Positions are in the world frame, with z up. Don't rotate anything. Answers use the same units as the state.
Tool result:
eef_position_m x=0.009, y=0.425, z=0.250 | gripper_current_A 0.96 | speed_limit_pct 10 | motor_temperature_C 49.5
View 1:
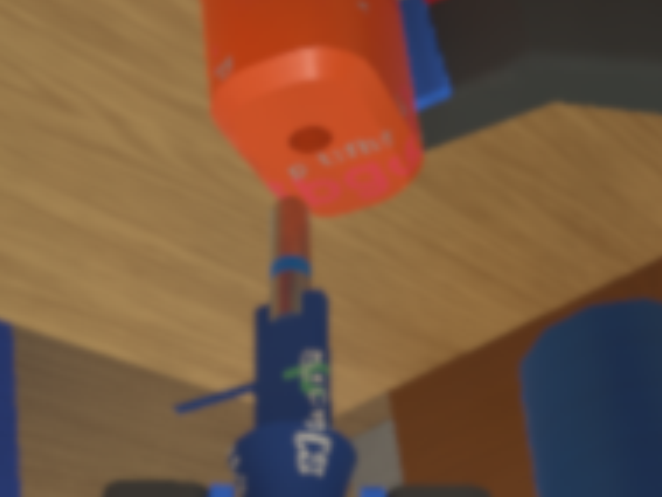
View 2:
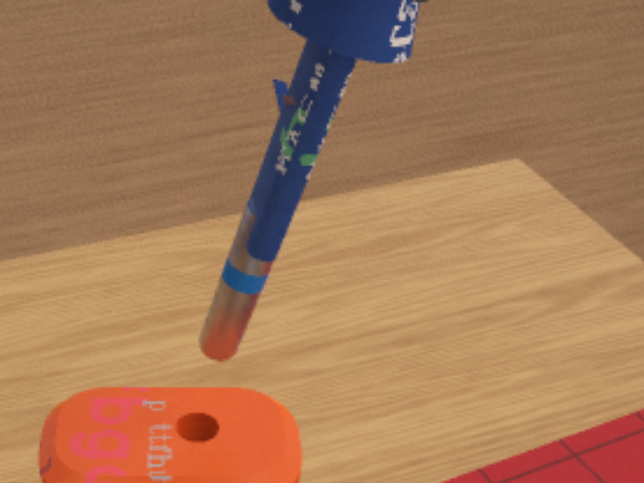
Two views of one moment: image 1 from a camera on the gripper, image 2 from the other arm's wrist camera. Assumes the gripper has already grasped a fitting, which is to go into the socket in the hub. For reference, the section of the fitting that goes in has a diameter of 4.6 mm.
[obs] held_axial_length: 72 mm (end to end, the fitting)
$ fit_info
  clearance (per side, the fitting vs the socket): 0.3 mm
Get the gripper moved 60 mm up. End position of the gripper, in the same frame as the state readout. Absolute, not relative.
x=0.009, y=0.425, z=0.310
